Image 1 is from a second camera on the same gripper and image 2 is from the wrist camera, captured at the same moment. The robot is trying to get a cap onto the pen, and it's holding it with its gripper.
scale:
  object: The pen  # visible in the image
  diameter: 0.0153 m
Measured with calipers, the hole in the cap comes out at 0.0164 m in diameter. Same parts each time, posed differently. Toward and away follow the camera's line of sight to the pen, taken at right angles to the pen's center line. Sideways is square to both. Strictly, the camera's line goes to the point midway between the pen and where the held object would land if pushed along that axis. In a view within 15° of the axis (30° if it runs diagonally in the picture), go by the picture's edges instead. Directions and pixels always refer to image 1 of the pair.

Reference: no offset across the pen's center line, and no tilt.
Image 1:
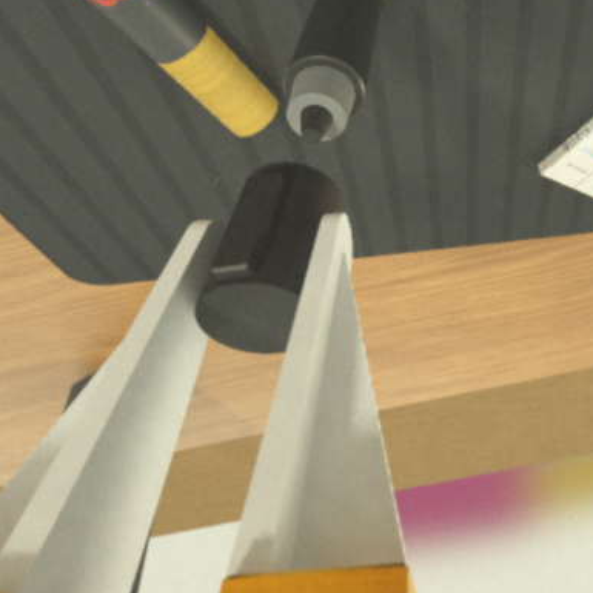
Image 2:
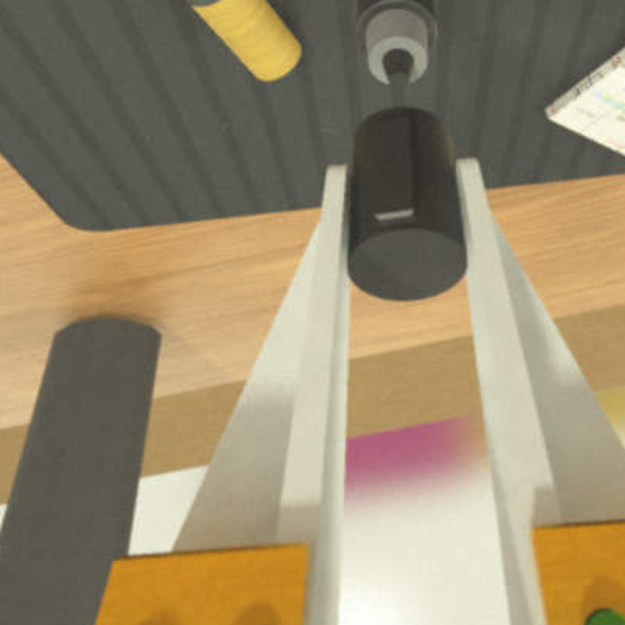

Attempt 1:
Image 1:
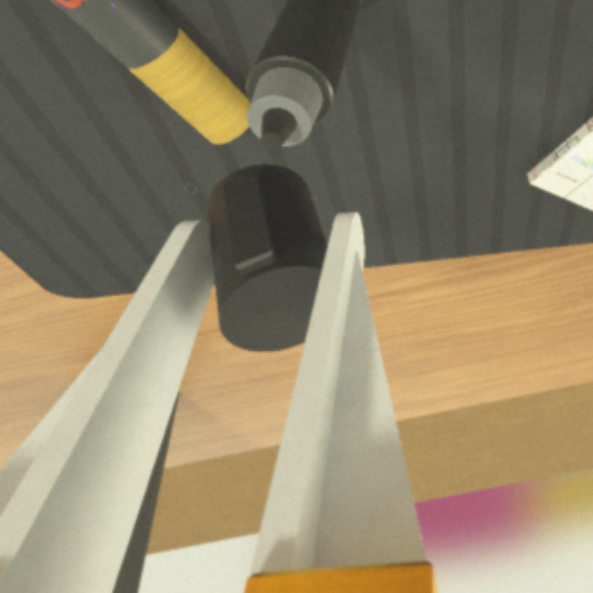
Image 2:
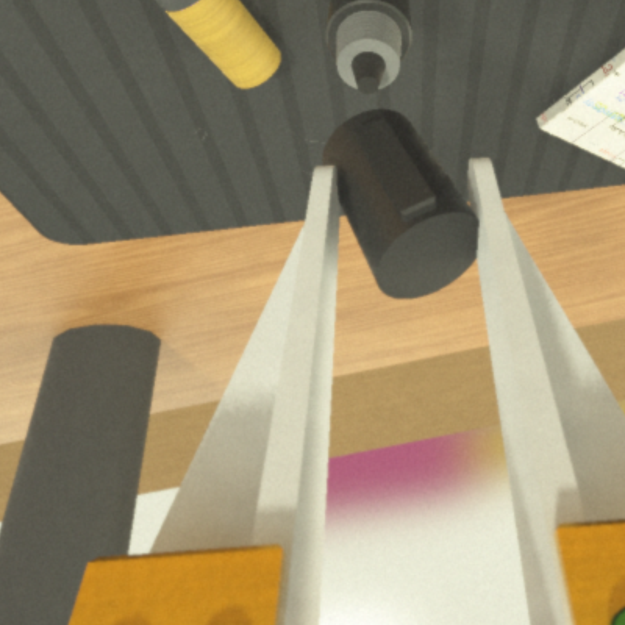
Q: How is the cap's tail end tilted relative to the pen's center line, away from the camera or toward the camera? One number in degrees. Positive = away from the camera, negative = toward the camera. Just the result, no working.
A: -11.3
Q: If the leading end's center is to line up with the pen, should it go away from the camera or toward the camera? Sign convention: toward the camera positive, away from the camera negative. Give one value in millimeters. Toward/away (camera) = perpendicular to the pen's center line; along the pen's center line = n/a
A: 3.8
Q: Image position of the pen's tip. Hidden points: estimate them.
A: (271,141)

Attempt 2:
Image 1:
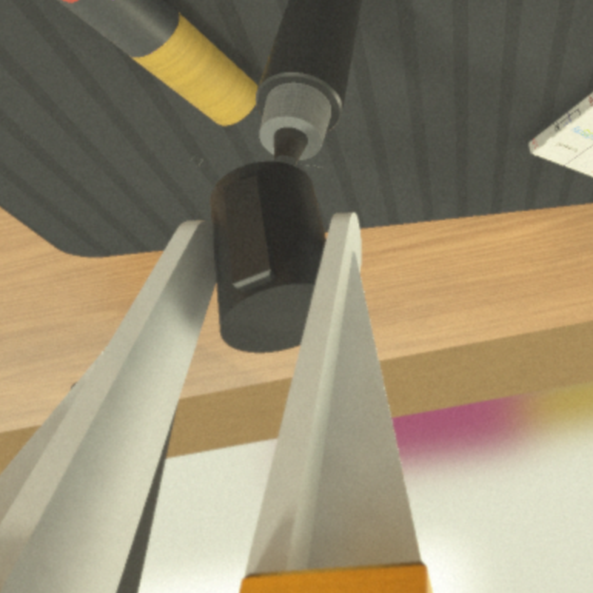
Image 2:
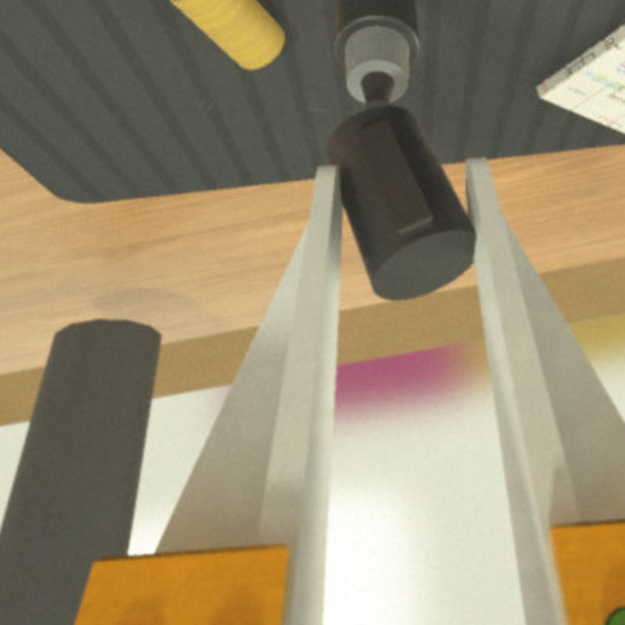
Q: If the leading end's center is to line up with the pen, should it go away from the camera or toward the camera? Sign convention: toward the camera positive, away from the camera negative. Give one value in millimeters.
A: -3.6
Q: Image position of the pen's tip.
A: (285,162)

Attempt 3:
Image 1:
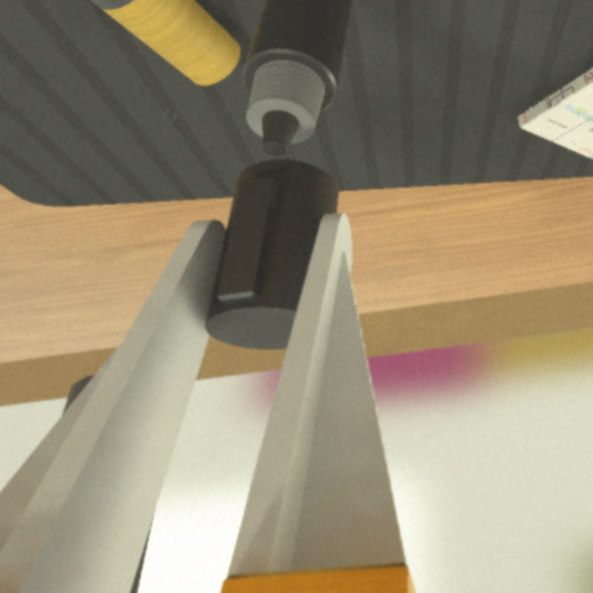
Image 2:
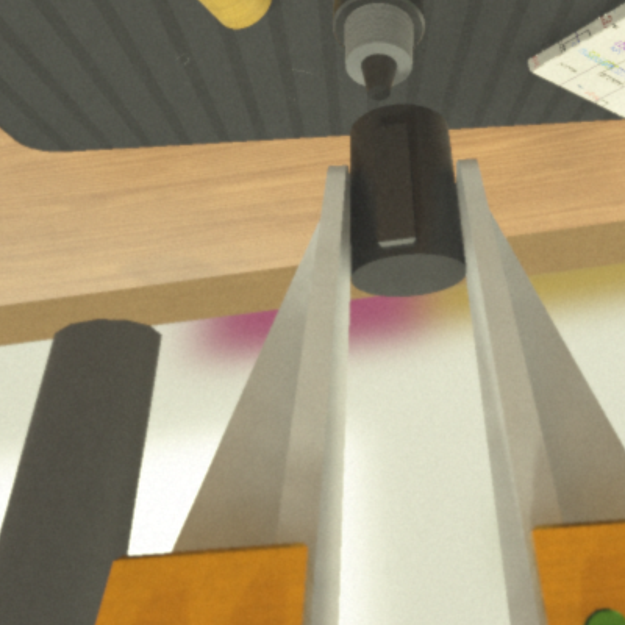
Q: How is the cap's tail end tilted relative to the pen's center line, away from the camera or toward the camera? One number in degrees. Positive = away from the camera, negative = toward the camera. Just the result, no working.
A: 1.7
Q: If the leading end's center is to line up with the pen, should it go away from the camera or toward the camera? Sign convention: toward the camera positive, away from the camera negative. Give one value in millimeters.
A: 0.5
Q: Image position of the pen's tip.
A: (274,148)
